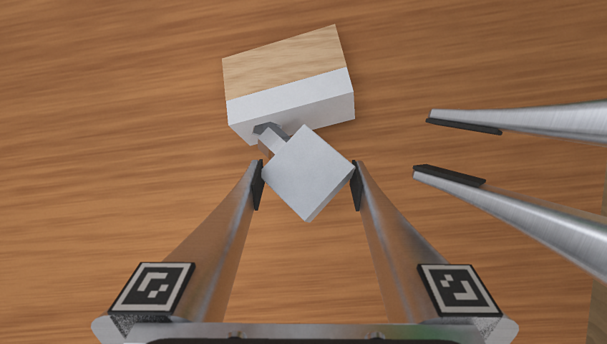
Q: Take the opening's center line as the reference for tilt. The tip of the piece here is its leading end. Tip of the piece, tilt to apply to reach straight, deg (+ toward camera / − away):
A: 8°
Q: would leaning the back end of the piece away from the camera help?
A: yes
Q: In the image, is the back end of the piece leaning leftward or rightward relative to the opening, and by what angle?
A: Rightward, 34°
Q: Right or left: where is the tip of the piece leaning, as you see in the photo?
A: left
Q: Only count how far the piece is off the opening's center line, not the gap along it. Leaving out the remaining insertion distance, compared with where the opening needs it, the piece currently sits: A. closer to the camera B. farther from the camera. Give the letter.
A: A
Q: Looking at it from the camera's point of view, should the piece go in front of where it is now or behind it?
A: behind
